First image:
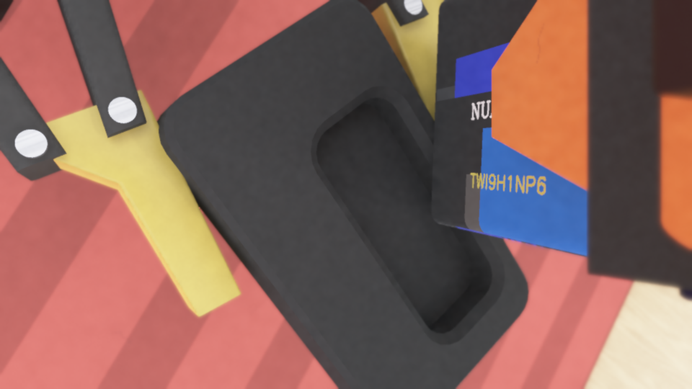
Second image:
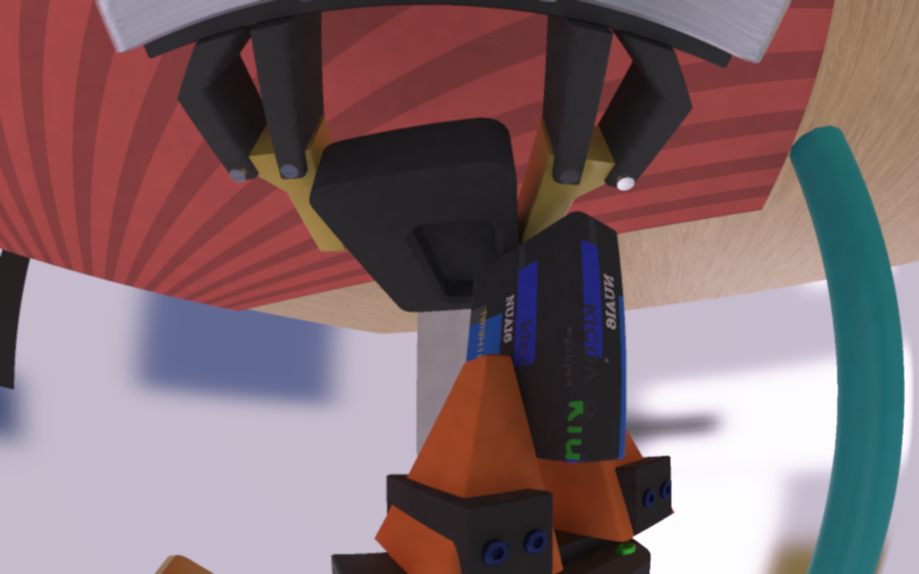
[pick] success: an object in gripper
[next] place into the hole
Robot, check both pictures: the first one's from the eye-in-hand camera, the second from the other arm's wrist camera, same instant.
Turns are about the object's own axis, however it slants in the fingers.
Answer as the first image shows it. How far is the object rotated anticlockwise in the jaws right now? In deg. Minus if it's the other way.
0.2
